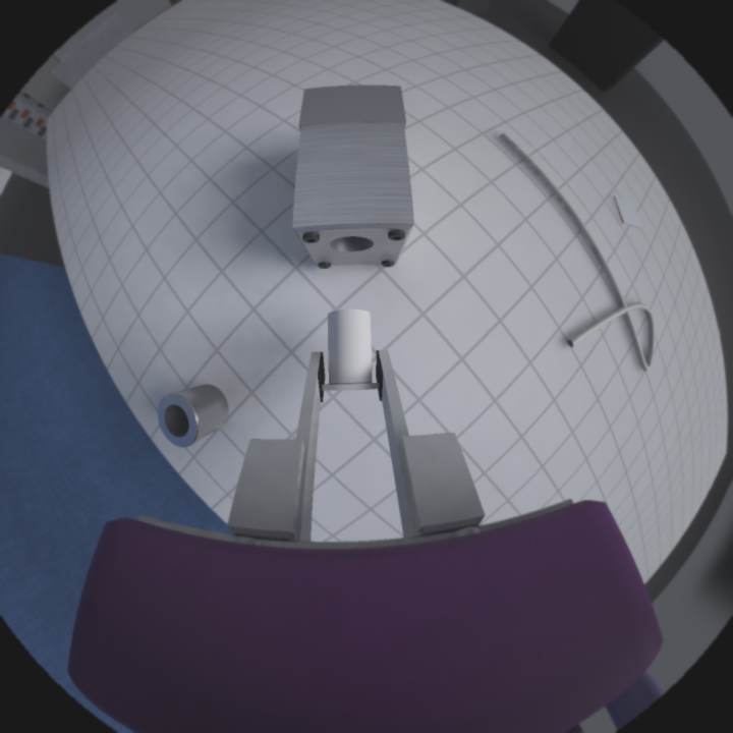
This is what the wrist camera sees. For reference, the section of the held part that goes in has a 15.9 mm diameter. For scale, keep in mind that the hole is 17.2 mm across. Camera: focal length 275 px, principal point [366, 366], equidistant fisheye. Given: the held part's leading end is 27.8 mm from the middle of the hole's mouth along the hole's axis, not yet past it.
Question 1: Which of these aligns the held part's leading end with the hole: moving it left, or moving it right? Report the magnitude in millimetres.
1.5 mm right
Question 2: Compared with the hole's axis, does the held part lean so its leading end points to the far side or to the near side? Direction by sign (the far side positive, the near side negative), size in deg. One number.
7
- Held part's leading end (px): [348, 314]
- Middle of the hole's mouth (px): [351, 244]
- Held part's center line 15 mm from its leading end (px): [349, 354]
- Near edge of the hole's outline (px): [351, 236]
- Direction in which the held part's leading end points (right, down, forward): [-0.03, -1.00, 0.04]
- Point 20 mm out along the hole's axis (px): [352, 294]
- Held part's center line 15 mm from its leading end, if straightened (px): [349, 354]
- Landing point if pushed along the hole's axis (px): [347, 244]
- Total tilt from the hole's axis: 7 degrees
